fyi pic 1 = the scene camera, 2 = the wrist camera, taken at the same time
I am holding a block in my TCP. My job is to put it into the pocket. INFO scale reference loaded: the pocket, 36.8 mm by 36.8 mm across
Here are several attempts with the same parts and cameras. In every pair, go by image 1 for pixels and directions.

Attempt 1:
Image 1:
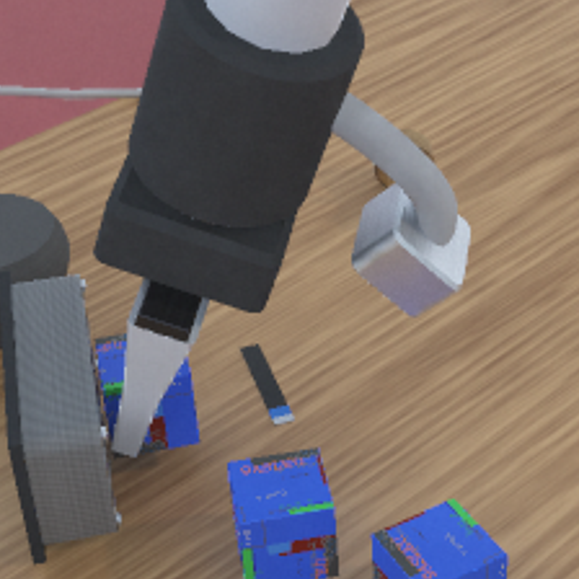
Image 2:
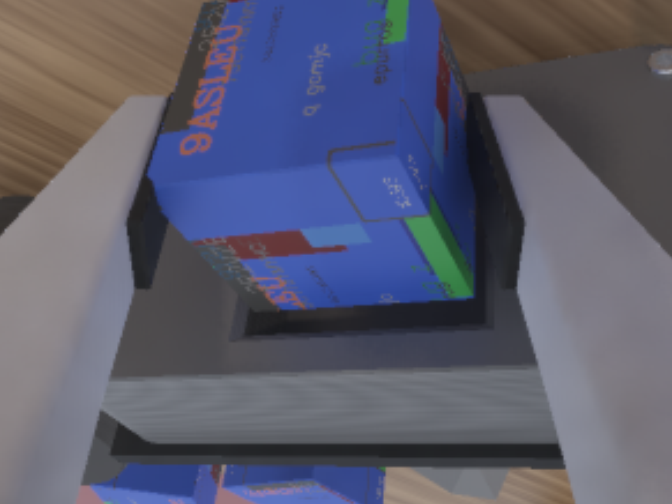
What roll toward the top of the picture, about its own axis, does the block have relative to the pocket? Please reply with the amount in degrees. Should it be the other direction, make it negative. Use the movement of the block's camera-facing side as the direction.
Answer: 0

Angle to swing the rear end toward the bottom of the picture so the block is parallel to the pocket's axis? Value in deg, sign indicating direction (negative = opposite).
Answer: 0
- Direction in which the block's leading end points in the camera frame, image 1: [-0.97, 0.16, -0.20]

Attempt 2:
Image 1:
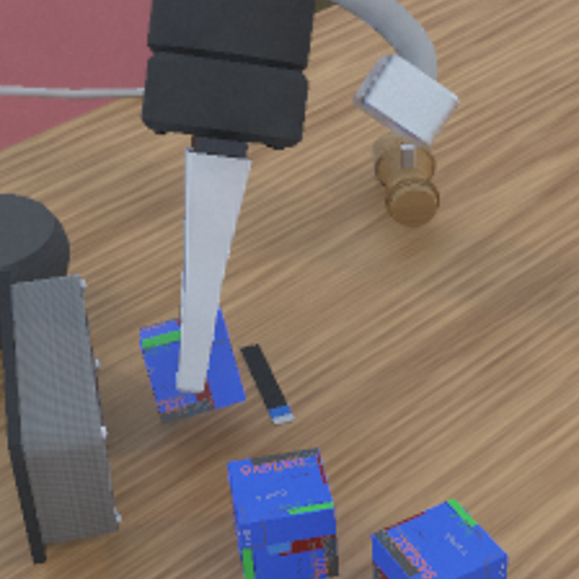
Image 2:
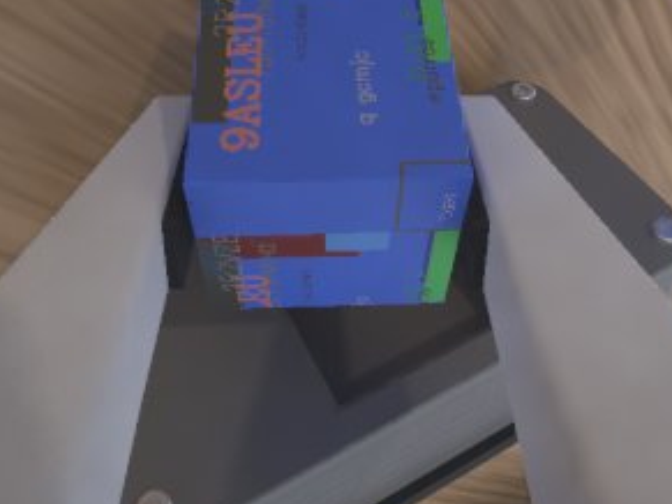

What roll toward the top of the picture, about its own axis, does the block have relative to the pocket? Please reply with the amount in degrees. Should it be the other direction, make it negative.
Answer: 26

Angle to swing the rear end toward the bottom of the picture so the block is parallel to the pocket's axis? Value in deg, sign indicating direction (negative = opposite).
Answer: 6
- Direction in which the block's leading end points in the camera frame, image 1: [-0.95, 0.26, -0.14]

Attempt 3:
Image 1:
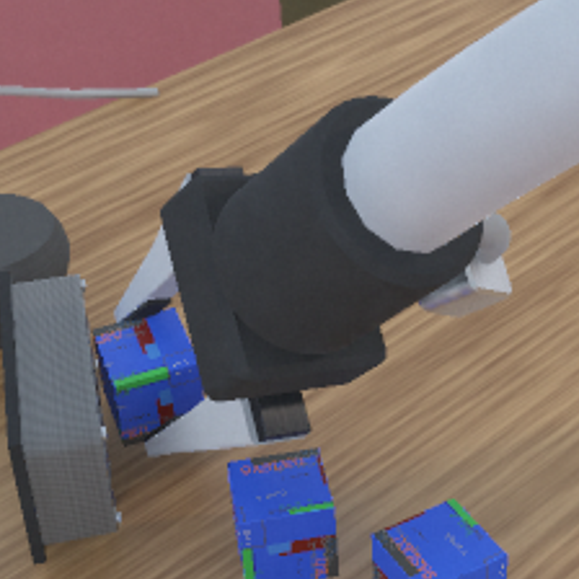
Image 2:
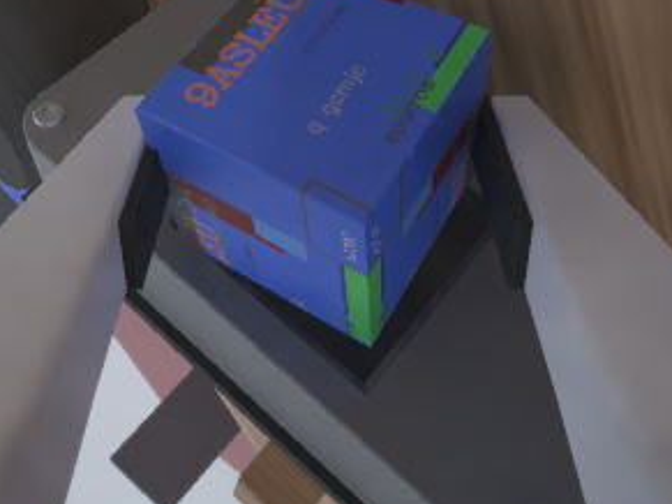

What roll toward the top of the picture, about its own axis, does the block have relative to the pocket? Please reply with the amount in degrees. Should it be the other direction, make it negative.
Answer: -8

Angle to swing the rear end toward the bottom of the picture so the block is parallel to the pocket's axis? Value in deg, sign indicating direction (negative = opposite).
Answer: 6
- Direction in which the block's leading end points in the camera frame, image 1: [-0.92, 0.26, -0.30]
